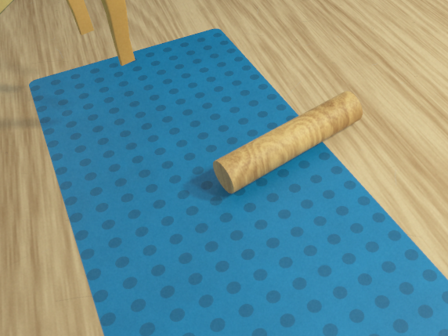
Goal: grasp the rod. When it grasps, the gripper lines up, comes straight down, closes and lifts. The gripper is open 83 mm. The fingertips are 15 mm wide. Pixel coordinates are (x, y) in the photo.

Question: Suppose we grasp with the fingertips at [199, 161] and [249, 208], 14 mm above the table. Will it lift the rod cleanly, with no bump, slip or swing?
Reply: Yes
